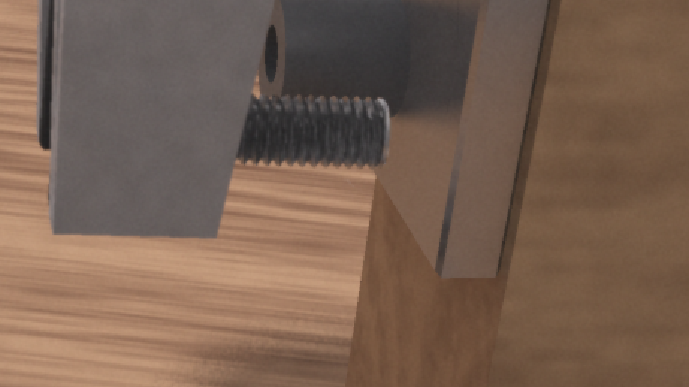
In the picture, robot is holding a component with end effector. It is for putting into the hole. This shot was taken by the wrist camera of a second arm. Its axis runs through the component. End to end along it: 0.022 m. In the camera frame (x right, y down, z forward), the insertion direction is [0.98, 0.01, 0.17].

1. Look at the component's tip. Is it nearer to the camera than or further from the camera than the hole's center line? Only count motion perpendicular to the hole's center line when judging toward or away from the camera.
nearer
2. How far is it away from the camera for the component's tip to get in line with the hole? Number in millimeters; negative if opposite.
41.6
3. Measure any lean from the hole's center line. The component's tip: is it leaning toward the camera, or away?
toward
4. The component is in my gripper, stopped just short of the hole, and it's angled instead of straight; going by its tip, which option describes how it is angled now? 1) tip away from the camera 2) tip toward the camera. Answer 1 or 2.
2
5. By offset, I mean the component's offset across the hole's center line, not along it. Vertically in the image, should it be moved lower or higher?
Higher
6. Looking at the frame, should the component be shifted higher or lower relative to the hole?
Higher
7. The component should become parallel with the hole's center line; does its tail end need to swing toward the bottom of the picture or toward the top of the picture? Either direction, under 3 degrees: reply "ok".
ok
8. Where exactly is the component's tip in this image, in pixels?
(382, 133)
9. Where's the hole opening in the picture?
(271, 53)
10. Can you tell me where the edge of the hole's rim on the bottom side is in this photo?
(270, 82)
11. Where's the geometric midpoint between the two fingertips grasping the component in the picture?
(120, 178)
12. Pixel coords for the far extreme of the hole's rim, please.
(264, 54)
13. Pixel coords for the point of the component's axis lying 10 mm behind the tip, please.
(260, 129)
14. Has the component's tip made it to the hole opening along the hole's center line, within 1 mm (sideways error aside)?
yes
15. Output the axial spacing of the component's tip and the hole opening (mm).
0.3 mm
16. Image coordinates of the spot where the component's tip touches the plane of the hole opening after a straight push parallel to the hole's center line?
(385, 133)
